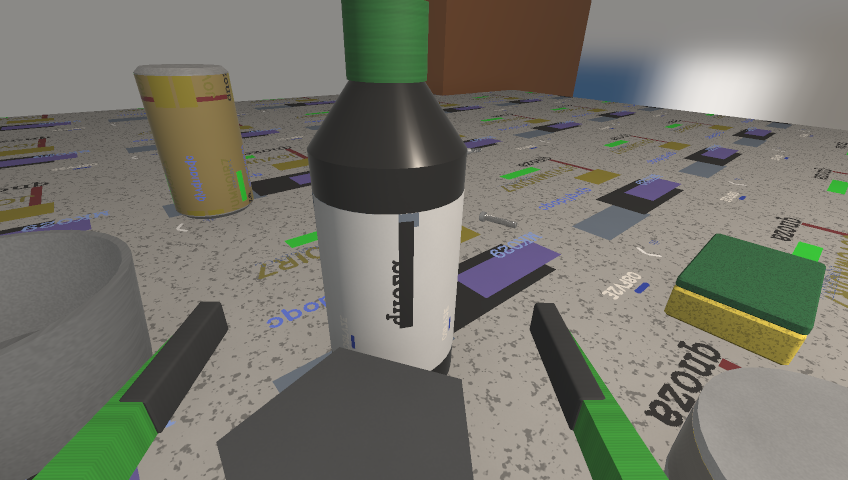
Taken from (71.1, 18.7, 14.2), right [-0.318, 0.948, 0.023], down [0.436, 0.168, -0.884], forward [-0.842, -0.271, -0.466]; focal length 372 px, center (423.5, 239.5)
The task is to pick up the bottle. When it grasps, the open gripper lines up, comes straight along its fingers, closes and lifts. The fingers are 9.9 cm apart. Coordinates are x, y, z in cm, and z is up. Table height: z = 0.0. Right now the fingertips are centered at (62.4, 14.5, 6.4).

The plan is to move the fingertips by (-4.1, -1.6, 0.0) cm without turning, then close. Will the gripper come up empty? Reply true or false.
false

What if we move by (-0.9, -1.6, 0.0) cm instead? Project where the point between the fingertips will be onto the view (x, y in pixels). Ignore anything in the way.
(349, 290)

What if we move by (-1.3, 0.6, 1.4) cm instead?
(410, 262)

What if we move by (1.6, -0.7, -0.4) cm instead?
(335, 355)

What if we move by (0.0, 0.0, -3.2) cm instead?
(383, 385)
